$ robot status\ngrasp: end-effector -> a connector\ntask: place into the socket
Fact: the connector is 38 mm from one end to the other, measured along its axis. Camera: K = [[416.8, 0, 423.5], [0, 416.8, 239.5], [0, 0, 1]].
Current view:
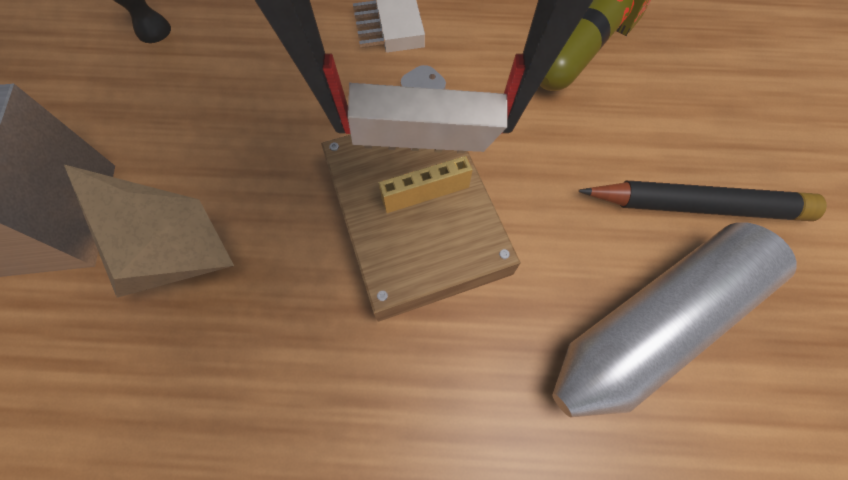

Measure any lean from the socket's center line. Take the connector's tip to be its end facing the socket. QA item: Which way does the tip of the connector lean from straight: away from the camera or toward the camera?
The tip leans 19° away from the camera.

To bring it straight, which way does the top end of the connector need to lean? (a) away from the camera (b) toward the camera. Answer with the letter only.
a

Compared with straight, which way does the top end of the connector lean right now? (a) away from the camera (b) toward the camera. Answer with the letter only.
b

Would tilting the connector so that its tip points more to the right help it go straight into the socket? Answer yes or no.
yes

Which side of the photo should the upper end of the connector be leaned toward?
The left.

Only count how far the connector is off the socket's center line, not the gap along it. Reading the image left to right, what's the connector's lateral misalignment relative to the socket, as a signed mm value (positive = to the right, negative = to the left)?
-4 mm

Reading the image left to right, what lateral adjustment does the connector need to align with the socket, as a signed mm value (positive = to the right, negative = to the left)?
+4 mm

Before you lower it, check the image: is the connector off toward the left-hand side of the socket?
Yes

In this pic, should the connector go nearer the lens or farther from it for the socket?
Farther

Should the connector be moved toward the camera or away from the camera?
away from the camera

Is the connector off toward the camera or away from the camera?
toward the camera

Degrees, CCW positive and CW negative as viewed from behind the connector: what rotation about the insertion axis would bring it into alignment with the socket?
20°
